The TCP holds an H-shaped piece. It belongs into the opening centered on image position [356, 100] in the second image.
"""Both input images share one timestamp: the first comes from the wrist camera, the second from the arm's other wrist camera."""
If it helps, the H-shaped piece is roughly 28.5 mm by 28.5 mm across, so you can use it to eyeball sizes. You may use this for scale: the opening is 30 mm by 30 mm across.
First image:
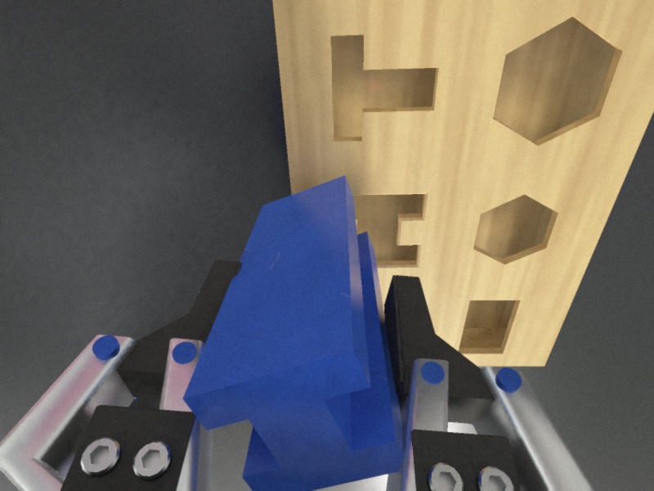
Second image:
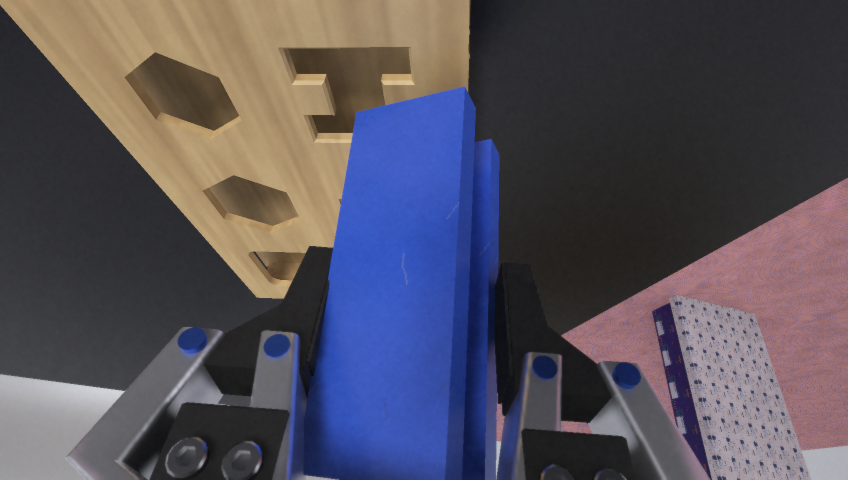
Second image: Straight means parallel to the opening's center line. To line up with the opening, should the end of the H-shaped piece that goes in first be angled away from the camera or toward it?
away

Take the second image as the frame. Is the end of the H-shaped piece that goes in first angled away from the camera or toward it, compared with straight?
toward

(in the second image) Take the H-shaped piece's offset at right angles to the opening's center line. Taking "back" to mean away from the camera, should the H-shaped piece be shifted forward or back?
forward

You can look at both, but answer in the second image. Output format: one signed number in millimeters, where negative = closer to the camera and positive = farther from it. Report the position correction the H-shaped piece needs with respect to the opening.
-1

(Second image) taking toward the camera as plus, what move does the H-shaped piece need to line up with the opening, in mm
+1 mm

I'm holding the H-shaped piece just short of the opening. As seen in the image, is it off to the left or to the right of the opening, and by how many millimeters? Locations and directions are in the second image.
To the right, 21 mm

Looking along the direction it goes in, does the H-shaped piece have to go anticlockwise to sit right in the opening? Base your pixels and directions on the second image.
No

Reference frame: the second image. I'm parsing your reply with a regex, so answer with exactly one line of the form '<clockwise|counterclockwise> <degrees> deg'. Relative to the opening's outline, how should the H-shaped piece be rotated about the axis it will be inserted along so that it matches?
clockwise 20 deg

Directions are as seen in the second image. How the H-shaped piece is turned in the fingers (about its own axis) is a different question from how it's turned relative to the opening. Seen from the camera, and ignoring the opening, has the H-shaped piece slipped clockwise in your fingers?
No
